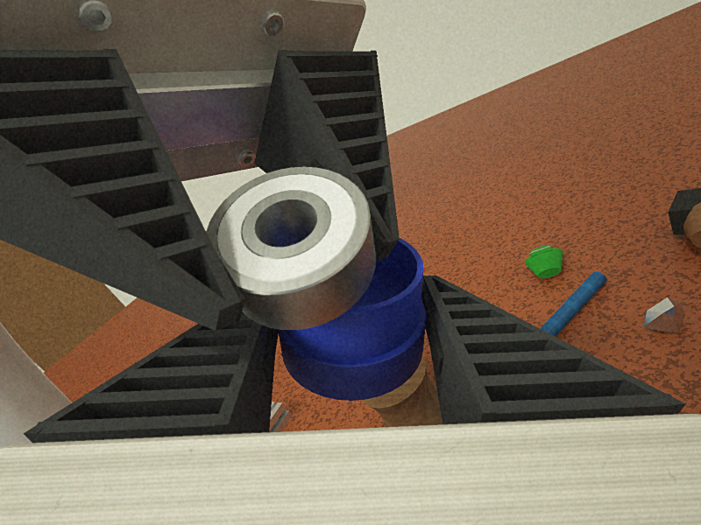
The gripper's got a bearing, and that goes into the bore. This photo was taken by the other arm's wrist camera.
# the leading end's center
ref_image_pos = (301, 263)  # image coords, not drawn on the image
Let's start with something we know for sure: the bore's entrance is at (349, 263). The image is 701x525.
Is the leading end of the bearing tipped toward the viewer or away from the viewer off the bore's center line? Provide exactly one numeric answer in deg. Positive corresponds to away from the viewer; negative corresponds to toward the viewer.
19
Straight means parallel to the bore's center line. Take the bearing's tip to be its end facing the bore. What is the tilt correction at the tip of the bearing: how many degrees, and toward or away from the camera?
19° toward the camera
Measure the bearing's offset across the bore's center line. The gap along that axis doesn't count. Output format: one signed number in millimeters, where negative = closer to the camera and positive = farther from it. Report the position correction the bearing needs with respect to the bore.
7.0
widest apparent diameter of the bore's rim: 136 px
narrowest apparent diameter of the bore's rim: 76 px
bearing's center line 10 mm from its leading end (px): (288, 229)
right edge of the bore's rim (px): (415, 258)
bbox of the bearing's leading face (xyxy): [229, 209, 375, 330]
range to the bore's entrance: 9.0 cm
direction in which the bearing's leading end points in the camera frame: [0.13, 0.59, 0.79]
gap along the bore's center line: 5.7 mm
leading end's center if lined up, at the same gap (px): (348, 241)
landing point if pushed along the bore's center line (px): (304, 286)
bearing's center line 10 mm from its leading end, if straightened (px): (296, 217)
